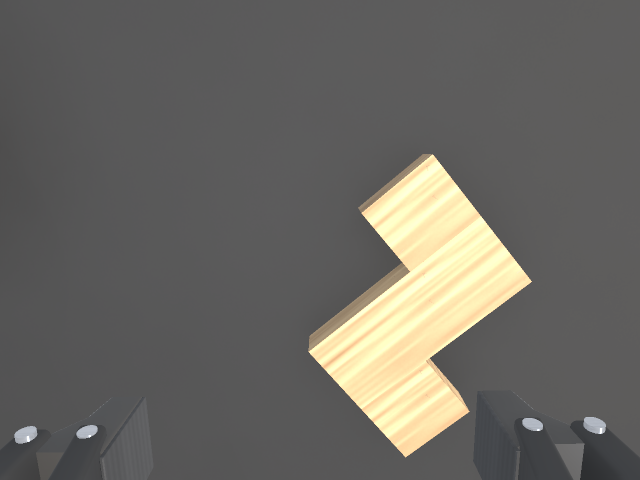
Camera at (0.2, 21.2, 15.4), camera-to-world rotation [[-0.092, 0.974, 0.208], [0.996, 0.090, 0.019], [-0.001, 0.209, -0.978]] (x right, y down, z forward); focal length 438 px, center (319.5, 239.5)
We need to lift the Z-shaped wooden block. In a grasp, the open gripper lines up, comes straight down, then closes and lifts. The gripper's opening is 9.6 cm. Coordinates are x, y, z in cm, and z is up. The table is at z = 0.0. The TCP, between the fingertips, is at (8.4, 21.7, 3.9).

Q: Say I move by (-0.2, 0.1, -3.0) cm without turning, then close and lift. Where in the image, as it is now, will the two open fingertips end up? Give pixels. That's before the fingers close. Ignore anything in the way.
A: (185, 374) and (450, 370)

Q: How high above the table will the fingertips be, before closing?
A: 0.8 cm

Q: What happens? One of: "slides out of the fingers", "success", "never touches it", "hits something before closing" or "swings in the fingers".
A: hits something before closing
